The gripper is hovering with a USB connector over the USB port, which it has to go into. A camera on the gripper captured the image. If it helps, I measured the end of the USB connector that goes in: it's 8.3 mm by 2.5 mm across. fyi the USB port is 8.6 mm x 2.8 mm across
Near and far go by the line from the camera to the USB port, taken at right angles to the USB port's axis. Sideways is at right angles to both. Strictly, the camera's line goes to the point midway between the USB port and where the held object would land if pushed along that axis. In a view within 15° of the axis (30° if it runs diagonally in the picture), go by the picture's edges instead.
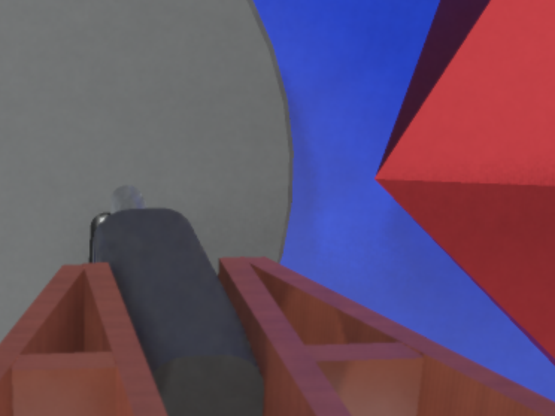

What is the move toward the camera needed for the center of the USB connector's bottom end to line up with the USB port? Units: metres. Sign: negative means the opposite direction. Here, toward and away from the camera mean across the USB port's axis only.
-0.0074

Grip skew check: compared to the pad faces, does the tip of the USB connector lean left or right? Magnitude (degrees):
0°

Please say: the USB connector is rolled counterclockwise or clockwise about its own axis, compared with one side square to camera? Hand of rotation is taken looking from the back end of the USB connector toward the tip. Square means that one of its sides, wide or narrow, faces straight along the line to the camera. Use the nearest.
Clockwise

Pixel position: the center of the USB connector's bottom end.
(125, 230)

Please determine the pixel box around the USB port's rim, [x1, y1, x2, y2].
[88, 212, 121, 294]

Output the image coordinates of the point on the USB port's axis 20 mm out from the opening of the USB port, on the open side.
(143, 368)

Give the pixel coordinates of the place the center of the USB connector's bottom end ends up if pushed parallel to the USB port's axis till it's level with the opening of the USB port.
(104, 177)
